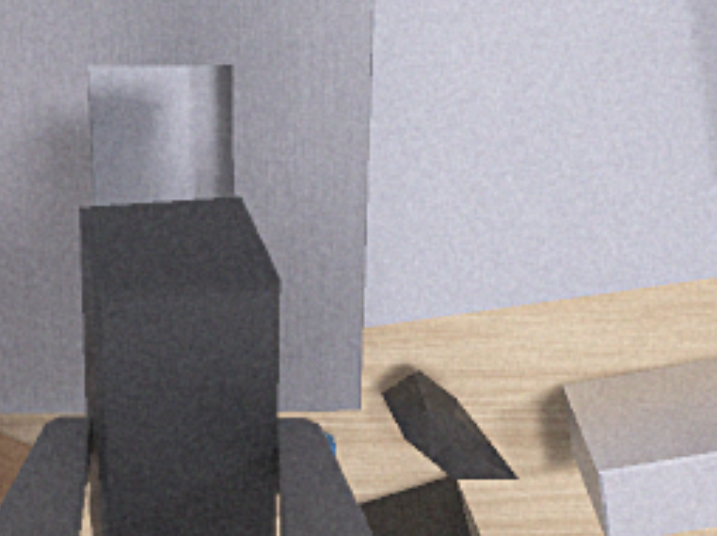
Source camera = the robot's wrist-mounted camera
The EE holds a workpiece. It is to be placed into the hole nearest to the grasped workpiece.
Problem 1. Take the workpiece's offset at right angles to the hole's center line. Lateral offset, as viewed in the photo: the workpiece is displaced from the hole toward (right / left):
Right

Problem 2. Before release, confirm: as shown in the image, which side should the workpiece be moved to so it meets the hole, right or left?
Left

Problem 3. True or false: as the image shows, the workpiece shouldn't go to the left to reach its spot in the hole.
False

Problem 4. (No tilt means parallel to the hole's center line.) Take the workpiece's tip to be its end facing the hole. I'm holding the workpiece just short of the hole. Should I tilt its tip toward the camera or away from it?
Toward the camera.

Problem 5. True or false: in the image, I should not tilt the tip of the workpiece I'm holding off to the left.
True

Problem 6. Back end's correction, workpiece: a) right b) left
b
